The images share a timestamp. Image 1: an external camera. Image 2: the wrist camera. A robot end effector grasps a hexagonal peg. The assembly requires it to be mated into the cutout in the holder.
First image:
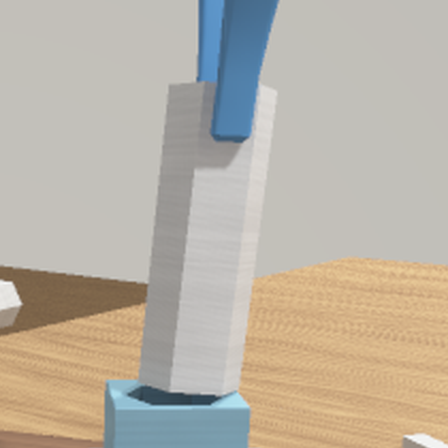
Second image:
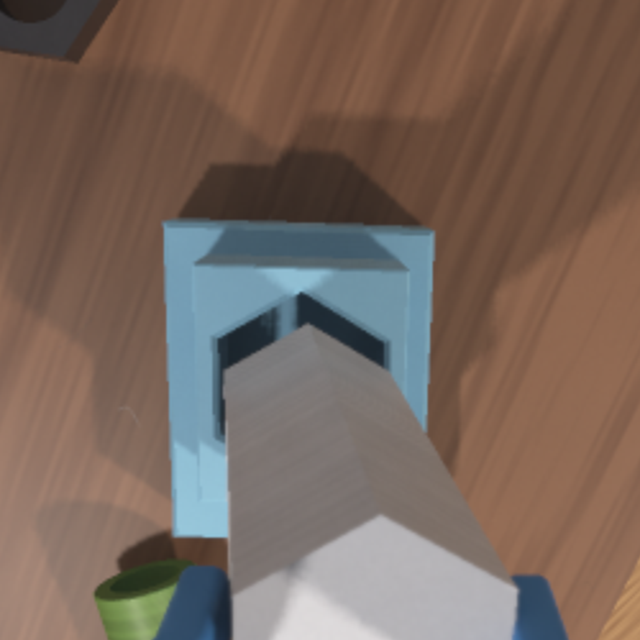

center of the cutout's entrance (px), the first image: (174, 392)
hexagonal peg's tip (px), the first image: (188, 386)
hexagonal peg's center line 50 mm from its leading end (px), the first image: (206, 228)
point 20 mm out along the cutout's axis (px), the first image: (177, 331)
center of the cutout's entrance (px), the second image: (301, 389)
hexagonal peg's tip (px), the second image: (307, 417)
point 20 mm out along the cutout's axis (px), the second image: (299, 411)
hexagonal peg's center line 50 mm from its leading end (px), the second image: (335, 519)
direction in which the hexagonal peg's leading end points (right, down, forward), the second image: [-0.15, -0.40, 0.90]
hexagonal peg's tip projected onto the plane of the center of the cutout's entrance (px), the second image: (307, 415)
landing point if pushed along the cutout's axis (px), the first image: (187, 391)

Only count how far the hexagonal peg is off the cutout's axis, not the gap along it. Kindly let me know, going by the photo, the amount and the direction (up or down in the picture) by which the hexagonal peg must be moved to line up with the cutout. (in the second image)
Up, 5 mm

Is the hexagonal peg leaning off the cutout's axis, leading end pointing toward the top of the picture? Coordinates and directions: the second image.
yes

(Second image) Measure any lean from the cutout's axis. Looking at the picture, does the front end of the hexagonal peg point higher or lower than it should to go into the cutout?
higher

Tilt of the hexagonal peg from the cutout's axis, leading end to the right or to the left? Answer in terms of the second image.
left

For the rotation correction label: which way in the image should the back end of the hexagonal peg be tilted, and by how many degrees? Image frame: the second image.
Left, 5°

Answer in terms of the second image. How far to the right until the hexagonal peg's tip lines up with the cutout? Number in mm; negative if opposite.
-1

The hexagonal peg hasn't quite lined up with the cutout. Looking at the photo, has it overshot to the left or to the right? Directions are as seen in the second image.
It has overshot to the right.

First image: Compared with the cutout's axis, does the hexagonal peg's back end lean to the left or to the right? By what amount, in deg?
right, 4°

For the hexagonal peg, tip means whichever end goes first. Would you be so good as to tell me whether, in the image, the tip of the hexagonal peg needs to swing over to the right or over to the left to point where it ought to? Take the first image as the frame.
It needs to swing 4° over to the right.
